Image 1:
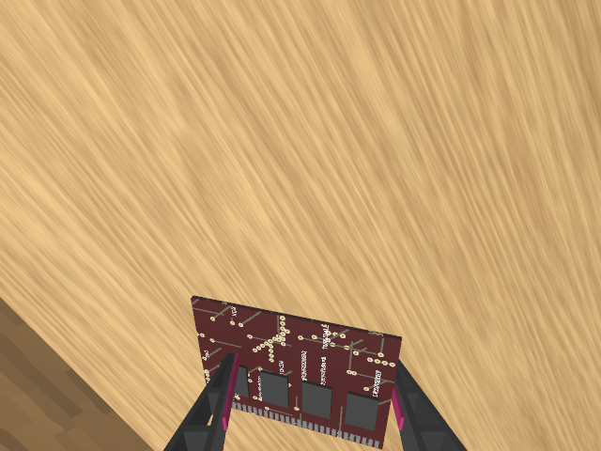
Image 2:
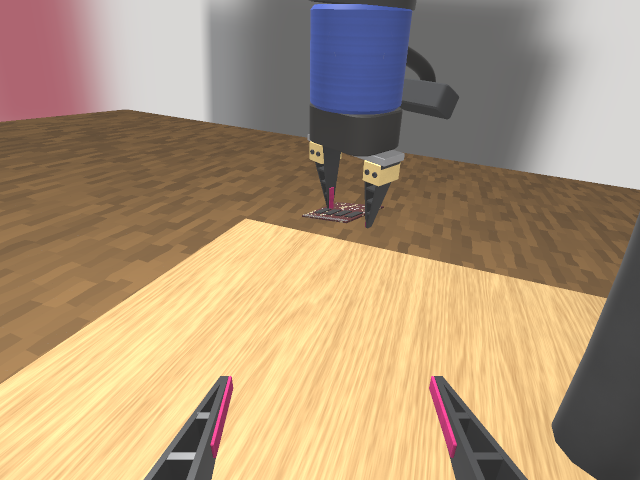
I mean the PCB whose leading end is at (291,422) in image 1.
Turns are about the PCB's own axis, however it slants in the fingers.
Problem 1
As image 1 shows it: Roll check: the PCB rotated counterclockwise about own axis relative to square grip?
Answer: No
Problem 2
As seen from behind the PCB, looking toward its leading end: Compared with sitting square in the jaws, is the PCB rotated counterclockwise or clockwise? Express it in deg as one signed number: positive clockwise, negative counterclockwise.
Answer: +16
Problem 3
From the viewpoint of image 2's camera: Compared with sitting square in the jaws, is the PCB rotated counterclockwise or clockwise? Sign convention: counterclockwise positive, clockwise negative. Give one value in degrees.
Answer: +16
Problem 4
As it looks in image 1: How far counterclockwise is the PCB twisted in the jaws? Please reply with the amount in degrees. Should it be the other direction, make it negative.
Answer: -16
